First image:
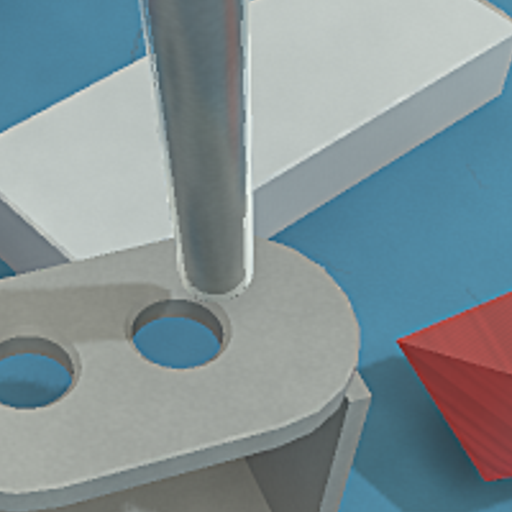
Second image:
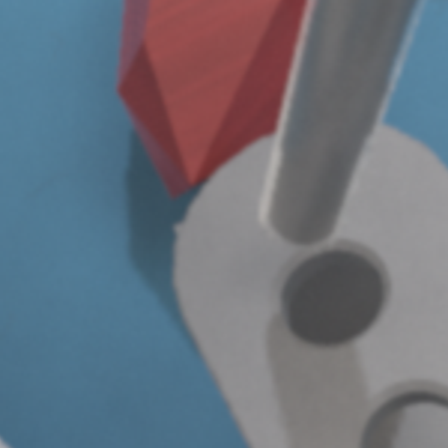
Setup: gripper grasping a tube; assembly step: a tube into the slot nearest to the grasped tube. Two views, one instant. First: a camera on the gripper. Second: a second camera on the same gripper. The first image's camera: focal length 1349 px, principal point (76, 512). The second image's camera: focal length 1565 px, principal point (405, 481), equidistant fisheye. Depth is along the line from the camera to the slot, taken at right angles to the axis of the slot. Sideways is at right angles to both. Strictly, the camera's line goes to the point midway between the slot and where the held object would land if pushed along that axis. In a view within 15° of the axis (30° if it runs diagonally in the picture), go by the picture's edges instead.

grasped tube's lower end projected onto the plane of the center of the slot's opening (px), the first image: (209, 327)
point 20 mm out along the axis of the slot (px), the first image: (190, 205)
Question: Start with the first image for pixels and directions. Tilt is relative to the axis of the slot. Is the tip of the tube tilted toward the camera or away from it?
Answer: away
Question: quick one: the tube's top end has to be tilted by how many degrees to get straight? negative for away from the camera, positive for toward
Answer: -21°
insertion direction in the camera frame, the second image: [0.19, 0.33, 0.92]
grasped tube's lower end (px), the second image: (301, 218)
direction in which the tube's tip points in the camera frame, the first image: [0.13, 0.24, 0.96]
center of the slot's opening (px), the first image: (177, 328)
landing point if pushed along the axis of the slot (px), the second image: (323, 262)
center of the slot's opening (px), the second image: (329, 293)
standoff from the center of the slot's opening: 9.7 mm
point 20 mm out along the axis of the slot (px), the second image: (280, 199)
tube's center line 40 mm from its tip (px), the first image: (201, 83)
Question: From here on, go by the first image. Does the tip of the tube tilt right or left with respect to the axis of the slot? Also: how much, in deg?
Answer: right, 5 degrees
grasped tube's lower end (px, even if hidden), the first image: (216, 271)
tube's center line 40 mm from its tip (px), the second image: (363, 7)
